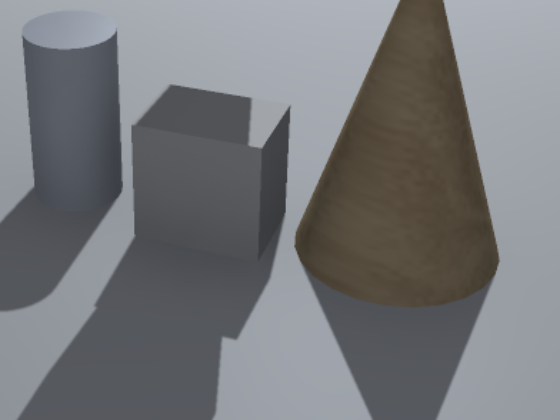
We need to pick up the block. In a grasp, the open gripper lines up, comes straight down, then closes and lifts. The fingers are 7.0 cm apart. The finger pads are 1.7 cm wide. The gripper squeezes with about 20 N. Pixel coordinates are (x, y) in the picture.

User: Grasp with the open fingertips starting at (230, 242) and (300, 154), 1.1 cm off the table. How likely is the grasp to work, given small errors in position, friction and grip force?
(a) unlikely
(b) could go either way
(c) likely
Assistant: c
